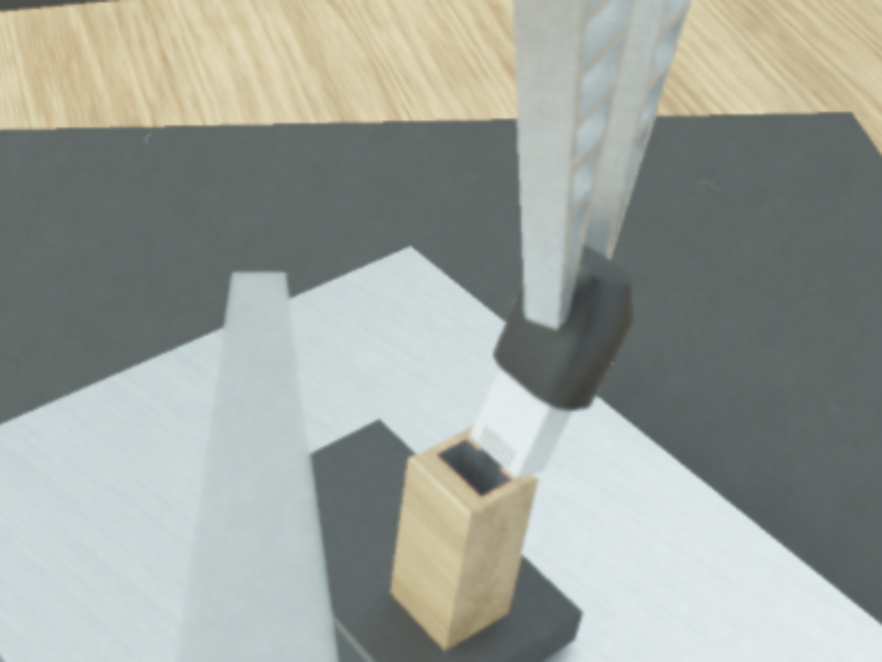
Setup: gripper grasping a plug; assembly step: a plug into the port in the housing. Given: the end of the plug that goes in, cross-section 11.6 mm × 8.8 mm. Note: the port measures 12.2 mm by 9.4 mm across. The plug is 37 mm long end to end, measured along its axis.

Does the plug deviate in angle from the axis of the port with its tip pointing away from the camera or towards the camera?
Towards

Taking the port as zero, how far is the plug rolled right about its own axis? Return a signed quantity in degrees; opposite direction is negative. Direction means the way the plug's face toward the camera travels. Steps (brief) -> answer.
Across its tip, its midline runs from (483, 434) to (529, 475)
Matched to the port, that would run from (482, 434) to (530, 475)
So it's rolled about 2° left
=> -2

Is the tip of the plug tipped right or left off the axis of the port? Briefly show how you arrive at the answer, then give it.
Tip at (506, 454)
30 mm back along its center line: (577, 301)
If it were straight, that would be at (534, 317)
The difference has a component of 40.4 px right
At about 6.69 px/mm, that's 40.4 / 6.69 = 6.0 mm
Its rear end leans asin(6.0 / 30) = 12° that way, so its tip points left
=> Left

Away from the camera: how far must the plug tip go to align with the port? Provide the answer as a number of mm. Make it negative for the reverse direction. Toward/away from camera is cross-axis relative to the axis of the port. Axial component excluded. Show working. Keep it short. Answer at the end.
Tip at (506, 454), port at (473, 467)
Gap along the axis ≈ 9.2 mm
Pushed straight in, it lands at (498, 491)
Its miss has a component of 18.8 px towards the camera
Scale that way ≈ 4.2 px/mm
Offset = 18.8 / 4.2 = 4.5 mm
=> +4.5

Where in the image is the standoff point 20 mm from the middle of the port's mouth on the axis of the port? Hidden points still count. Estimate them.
(488, 384)

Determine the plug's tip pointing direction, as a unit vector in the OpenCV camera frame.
[-0.27, 0.83, 0.50]

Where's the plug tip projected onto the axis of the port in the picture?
(480, 430)

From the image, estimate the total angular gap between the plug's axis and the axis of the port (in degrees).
19
